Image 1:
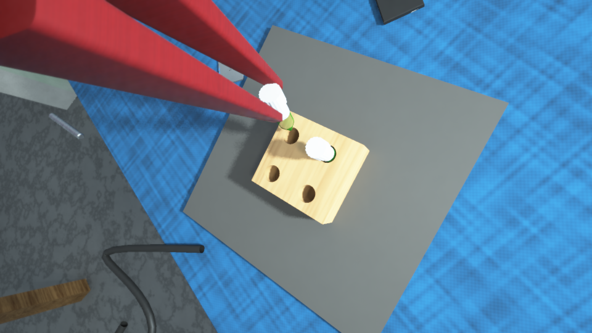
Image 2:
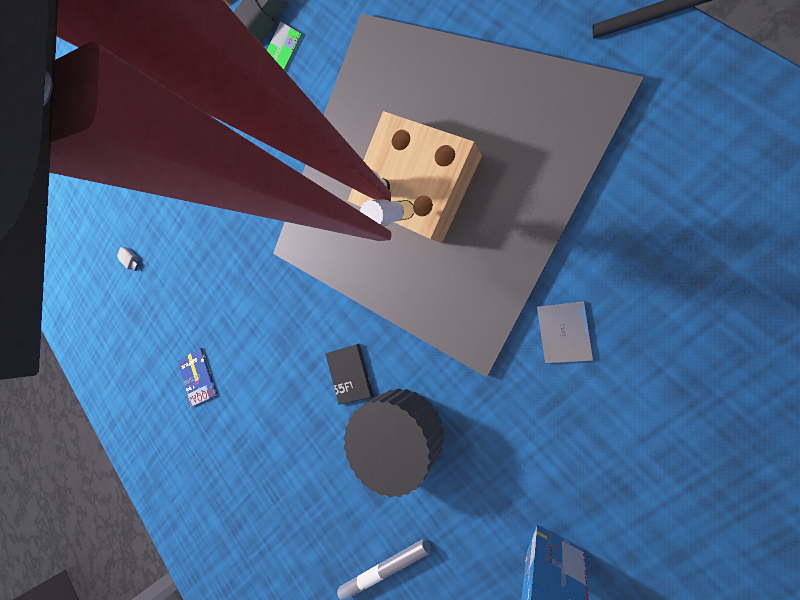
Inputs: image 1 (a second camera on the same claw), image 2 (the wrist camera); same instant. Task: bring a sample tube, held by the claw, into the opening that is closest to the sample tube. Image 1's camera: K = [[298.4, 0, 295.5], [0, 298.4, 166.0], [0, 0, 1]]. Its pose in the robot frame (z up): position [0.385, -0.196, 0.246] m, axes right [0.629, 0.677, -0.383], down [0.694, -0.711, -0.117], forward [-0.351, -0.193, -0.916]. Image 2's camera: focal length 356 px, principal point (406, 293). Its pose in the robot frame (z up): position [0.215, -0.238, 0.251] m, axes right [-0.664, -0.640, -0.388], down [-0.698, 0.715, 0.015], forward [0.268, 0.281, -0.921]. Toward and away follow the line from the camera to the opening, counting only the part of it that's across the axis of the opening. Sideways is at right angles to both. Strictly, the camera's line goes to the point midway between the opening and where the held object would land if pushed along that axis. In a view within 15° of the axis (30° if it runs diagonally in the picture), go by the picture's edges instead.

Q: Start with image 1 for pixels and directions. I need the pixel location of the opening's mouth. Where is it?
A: (291, 135)
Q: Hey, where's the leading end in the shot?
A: (290, 129)
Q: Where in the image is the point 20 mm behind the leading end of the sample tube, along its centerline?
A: (281, 113)
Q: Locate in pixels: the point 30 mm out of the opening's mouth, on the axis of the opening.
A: (270, 124)
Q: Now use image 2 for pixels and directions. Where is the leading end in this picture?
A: (414, 208)
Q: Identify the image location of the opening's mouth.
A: (422, 205)
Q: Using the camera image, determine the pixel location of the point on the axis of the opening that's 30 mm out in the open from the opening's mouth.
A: (401, 192)
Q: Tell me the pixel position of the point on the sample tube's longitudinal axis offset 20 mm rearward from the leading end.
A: (395, 211)
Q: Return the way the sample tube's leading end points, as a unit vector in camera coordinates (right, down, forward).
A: [0.48, -0.26, 0.84]
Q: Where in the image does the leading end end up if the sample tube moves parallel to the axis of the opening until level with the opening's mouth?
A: (418, 211)
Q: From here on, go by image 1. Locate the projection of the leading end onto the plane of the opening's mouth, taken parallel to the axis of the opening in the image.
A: (294, 131)
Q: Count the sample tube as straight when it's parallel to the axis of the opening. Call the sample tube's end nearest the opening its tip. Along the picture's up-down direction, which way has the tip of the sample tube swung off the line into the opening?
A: Downward
